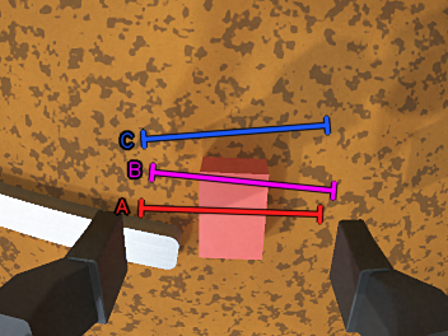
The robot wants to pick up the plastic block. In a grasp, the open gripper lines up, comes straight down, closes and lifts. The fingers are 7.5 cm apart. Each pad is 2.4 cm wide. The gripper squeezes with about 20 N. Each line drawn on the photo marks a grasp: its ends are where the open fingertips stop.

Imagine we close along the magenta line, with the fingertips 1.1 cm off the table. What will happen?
It's held firmly, and lifts cleanly.
